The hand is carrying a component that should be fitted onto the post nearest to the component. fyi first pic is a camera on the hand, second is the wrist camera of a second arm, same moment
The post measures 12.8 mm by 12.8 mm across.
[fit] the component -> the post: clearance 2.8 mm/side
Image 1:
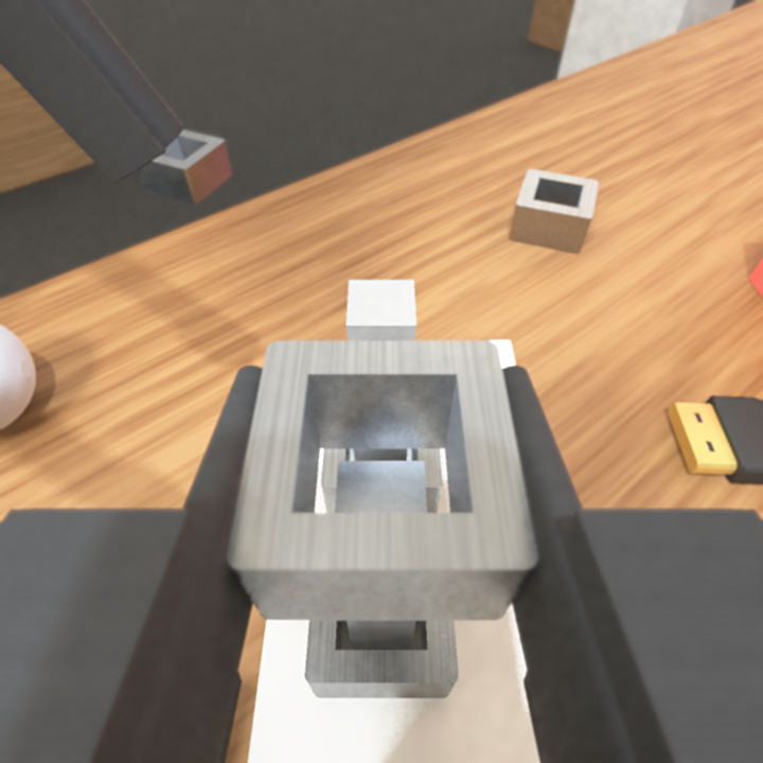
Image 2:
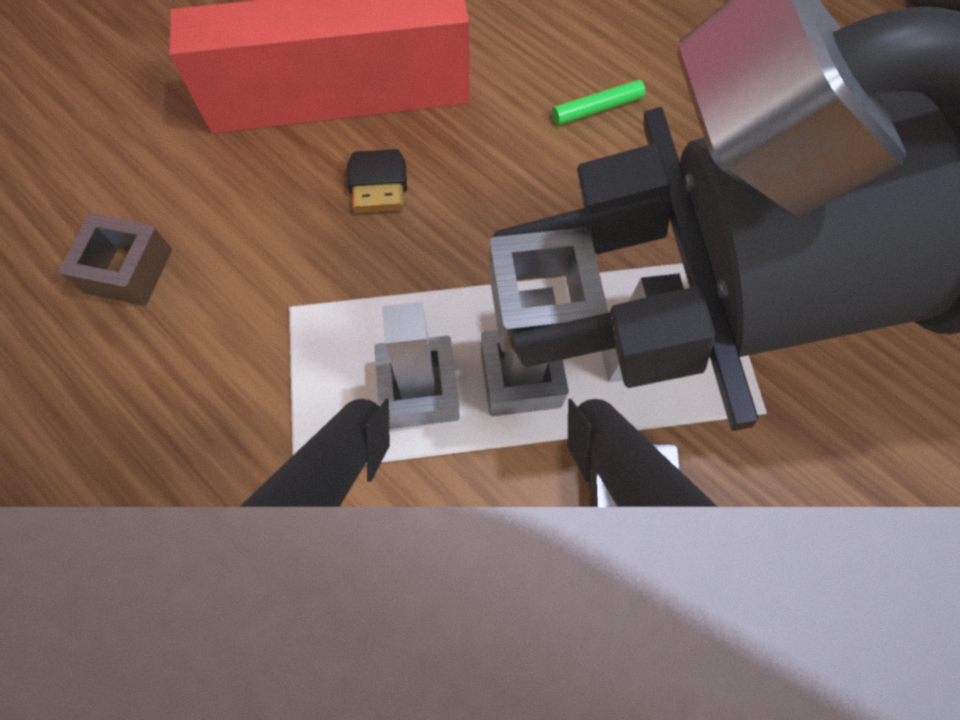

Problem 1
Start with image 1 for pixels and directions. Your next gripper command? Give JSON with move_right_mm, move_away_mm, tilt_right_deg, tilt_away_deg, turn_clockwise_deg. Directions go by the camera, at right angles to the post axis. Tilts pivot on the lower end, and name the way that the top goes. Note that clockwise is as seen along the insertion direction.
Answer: {"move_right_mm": -0.2, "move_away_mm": 1.6, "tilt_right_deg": 0, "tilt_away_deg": 0, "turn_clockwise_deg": 0}
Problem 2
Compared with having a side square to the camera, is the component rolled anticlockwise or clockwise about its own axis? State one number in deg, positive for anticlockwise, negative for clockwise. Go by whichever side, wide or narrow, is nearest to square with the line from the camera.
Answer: 0
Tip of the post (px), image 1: [381, 500]
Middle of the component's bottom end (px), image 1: [382, 505]
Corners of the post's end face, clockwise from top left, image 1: [338, 460], [424, 460], [428, 544], [332, 544]
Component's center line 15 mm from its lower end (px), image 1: [382, 447]
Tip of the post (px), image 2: [536, 307]
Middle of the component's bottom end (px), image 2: [541, 303]
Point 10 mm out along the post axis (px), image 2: [539, 292]
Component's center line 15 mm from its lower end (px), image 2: [547, 280]
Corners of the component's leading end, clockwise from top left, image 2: [487, 267], [579, 257], [597, 341], [501, 353]
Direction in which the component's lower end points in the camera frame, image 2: [-0.01, 0.37, 0.93]
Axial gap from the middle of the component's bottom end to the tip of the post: 1.5 mm
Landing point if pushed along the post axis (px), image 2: [541, 306]
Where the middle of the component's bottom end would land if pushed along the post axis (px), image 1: [382, 510]
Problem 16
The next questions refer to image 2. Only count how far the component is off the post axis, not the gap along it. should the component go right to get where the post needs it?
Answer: no
